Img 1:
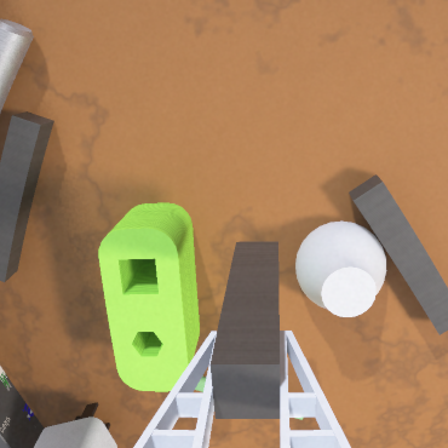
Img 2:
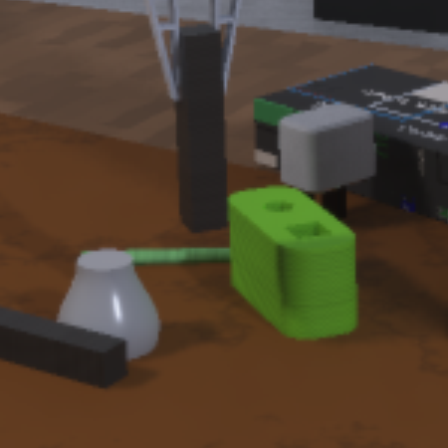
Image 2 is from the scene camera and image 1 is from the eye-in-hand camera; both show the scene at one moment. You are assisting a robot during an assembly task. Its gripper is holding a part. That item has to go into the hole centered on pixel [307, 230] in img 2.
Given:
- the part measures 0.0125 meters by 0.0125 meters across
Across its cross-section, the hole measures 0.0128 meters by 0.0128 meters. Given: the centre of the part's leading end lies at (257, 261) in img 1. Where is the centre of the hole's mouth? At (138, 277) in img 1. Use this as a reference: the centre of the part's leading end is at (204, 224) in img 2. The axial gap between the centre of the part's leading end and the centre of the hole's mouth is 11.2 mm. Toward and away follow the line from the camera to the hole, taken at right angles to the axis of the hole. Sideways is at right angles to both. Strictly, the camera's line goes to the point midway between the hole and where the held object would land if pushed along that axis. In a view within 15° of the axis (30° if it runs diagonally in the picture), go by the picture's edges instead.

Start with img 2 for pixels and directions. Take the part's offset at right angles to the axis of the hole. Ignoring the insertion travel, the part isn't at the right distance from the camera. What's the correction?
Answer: Move it farther from the camera.

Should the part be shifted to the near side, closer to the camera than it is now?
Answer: No

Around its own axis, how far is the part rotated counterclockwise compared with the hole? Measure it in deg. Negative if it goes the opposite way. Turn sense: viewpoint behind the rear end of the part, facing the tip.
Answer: 0

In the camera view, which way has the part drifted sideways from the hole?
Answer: To the left

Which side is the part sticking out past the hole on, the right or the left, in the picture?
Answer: left
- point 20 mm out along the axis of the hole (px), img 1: (123, 303)
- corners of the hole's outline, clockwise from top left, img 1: (118, 259), (155, 258), (158, 294), (122, 294)
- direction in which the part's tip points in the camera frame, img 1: [0.00, -0.48, 0.88]
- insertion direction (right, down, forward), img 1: [0.00, -0.48, 0.88]
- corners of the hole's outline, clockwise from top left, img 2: (283, 226), (317, 221), (332, 233), (297, 238)
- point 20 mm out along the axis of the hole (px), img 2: (306, 174)
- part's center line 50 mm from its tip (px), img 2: (198, 79)
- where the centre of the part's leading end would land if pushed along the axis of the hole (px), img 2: (205, 256)
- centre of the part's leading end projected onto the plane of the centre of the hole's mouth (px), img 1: (258, 248)

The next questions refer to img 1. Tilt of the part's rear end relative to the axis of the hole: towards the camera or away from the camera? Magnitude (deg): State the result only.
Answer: 0°
